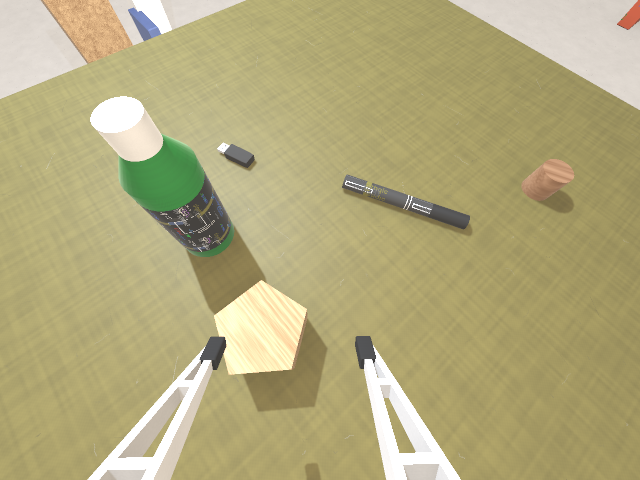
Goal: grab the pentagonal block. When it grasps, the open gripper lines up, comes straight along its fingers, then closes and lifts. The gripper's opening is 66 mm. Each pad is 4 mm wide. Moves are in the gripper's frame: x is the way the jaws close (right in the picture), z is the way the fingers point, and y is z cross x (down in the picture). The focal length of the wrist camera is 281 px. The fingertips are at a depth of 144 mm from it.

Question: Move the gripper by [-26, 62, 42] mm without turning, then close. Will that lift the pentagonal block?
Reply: No

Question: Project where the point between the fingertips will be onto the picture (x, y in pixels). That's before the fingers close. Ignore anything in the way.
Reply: [261, 370]

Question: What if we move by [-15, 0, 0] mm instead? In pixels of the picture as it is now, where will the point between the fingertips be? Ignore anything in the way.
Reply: [260, 341]

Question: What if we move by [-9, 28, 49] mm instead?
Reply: [283, 325]
